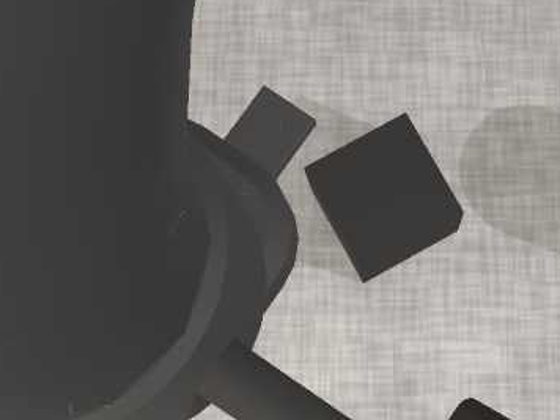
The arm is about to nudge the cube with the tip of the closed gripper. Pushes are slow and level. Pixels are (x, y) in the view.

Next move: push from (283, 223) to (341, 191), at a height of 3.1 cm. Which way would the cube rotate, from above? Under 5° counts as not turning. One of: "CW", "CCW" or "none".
CW
